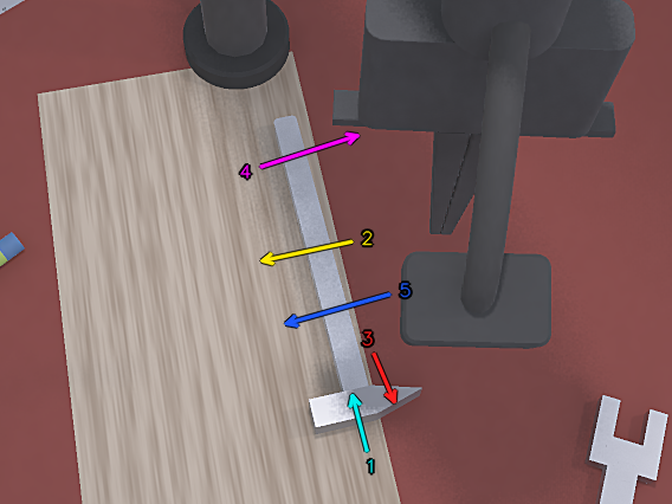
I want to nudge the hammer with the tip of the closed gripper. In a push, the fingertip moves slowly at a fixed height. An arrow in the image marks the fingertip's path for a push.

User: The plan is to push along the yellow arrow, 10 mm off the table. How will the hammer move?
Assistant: It slides, and turns counterclockwise by about 25° (seen from above).
